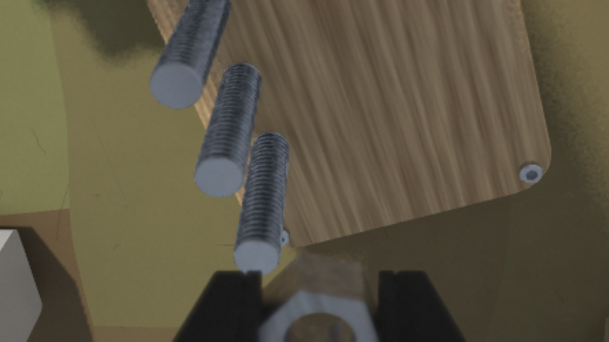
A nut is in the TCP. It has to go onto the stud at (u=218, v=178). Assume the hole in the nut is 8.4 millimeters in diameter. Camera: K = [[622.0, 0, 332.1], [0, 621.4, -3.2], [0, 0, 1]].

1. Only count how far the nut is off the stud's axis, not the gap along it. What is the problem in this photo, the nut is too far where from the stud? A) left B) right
B
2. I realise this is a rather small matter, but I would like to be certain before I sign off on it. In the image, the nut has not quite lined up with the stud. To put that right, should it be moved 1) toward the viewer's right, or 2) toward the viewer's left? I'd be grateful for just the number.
2
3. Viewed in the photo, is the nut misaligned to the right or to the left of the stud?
Right
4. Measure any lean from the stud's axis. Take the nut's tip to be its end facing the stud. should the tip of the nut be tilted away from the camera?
no
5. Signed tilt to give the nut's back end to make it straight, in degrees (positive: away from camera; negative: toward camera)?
+7°
